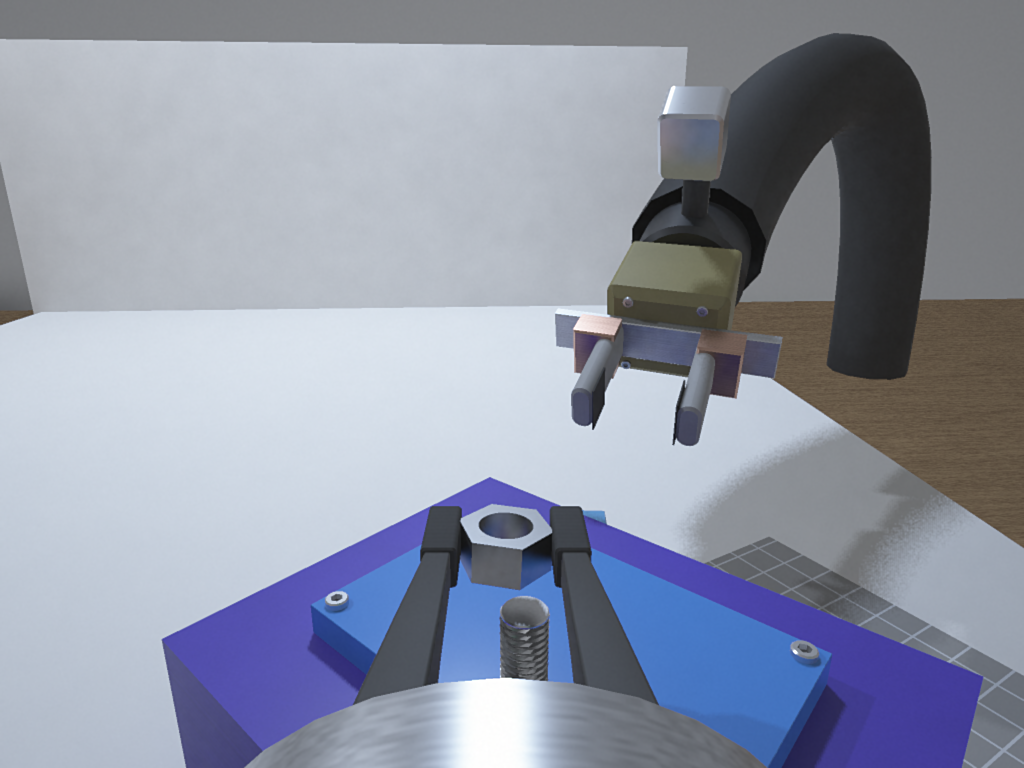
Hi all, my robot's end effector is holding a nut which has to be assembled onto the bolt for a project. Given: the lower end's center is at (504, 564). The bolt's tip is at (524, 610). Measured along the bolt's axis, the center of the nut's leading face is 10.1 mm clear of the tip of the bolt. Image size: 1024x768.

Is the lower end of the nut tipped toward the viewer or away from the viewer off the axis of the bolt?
toward
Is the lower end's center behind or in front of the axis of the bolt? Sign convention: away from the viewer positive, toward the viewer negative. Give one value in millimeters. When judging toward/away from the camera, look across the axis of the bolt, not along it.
3.3
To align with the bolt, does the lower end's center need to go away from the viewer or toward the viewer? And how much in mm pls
toward, 3.3 mm
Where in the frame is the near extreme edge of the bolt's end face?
(524, 626)
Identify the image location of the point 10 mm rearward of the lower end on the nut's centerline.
(505, 526)
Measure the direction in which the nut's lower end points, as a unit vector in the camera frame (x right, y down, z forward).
[-0.04, 0.97, 0.26]
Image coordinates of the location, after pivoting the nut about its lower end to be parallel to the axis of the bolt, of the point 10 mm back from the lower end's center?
(504, 526)
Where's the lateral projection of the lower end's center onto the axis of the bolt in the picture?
(525, 573)
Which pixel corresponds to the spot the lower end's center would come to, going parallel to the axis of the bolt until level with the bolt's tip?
(504, 601)
